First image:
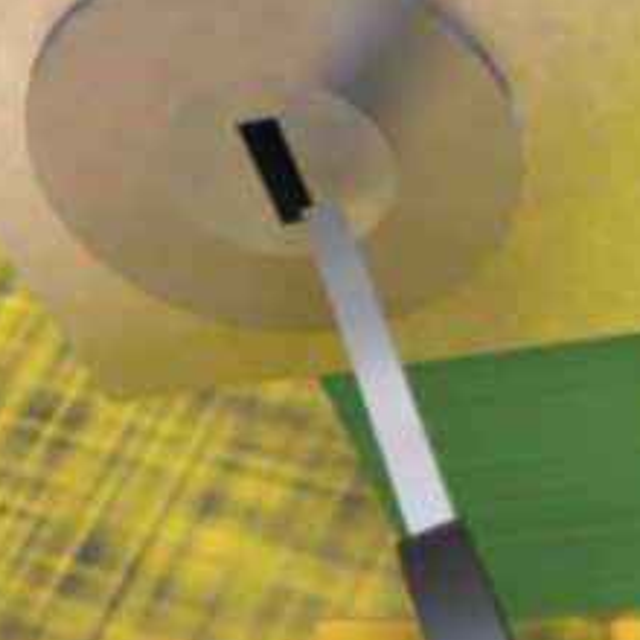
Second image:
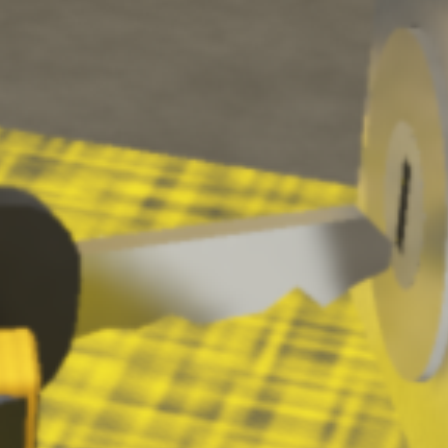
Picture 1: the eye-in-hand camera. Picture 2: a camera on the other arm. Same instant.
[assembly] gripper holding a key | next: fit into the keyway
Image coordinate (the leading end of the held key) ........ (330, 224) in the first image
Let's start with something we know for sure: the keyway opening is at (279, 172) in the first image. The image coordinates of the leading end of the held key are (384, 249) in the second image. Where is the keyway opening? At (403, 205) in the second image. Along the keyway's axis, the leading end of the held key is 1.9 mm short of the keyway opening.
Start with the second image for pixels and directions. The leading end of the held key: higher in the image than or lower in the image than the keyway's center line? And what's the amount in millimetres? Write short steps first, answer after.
Tip at (384, 249), keyway at (403, 205)
Gap along the axis ≈ 1.9 mm
Pushed straight in, it lands at (406, 249)
Its miss has a component of 43.4 px down in the image
Scale that way ≈ 11.92 px/mm
Offset = 43.4 / 11.92 = 3.6 mm
Answer: lower, 3.6 mm
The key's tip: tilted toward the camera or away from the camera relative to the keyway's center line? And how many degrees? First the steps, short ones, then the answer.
If it were straight, the key would be seen about 77° from end-on
It's seen about 60° from end-on
Its tail end leans 77 - 60 = 17° toward the camera, so its tip points away from the camera
Answer: away, 17 degrees
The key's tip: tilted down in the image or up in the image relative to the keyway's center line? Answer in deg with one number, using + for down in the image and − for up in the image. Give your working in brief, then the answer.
Tip at (384, 249)
30 mm back along its center line: (61, 294)
If it were straight, that would be at (31, 262)
The difference has a component of 31.6 px down in the image
At about 12.32 px/mm, that's 31.6 / 12.32 = 2.6 mm
Its tail end leans asin(2.6 / 30) = 5° that way, so its tip points up in the image
Answer: -5
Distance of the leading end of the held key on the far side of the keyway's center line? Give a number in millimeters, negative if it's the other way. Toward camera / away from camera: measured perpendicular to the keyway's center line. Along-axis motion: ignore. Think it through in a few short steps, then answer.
The second image: tip at (384, 249), keyway at (403, 205)
The first image: tip at (330, 224), keyway at (279, 172)
Let g be the gap along the axis, d the offset away from the second image's camera, and s the offset downward in the second image
s ≈ 3.6 mm
In the second image it looks 1.7 mm out along the axis: 0.97 g + 0.23 d = 1.7
In the first image it looks 3.3 mm across the axis (right is positive): -0.61 d + 0.79 s = 3.3
Solving: g = 1.9 mm, d = -0.7 mm
Answer: -0.7
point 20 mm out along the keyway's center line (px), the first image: (257, 445)
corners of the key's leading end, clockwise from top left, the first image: (305, 216), (341, 201), (353, 232), (318, 246)
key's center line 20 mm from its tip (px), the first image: (411, 455)
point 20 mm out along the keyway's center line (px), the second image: (170, 213)
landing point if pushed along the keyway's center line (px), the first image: (331, 200)
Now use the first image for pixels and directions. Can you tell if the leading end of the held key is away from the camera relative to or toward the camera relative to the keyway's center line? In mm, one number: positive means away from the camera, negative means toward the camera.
1.8
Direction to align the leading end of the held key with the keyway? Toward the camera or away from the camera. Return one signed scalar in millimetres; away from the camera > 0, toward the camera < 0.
-1.8
